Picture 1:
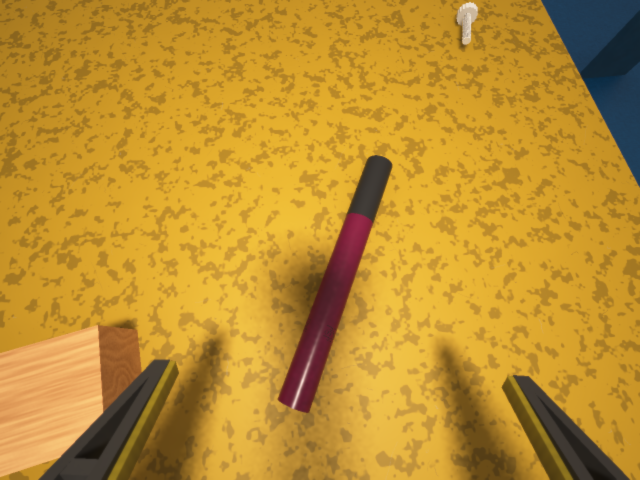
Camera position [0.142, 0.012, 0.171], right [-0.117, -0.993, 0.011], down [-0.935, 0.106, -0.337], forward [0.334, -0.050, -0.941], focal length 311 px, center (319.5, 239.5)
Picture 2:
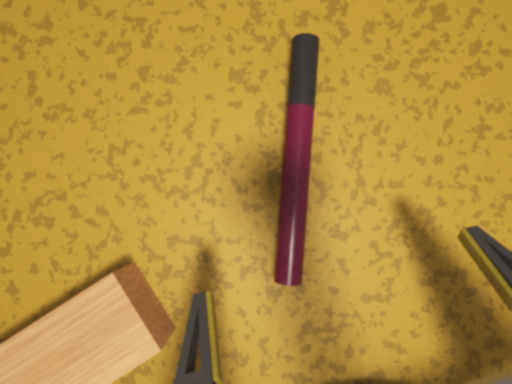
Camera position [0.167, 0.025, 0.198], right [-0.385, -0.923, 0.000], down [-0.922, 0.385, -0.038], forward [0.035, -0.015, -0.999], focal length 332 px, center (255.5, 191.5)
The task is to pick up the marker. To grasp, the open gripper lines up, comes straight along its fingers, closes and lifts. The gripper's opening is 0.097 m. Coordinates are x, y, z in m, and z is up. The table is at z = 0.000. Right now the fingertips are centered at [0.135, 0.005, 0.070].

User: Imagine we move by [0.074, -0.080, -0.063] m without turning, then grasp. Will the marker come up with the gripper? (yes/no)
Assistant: no

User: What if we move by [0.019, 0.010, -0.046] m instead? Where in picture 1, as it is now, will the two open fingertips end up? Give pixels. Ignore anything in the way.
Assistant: [199, 319] and [411, 329]

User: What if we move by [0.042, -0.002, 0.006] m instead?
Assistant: [180, 228] and [478, 241]

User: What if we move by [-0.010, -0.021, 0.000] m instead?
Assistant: [249, 394] and [583, 409]
